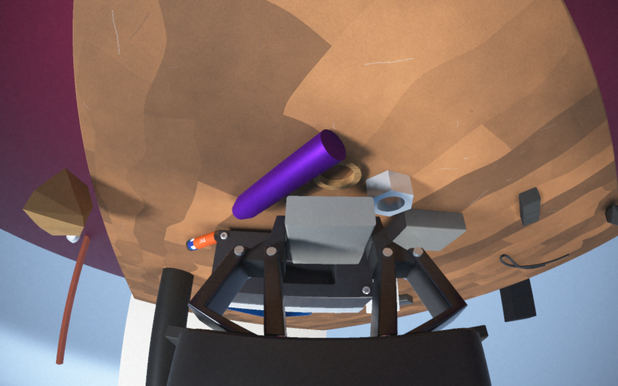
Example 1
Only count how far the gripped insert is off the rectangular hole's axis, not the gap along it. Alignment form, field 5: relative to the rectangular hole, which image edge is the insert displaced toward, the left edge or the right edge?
Right edge

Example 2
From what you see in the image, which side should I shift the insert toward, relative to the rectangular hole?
The left

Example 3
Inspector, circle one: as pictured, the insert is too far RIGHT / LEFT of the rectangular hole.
Right

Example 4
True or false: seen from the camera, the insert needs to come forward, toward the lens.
True

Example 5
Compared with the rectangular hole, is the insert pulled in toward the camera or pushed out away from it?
Pushed out

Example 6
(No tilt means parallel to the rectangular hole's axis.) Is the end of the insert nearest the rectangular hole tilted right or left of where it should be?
right
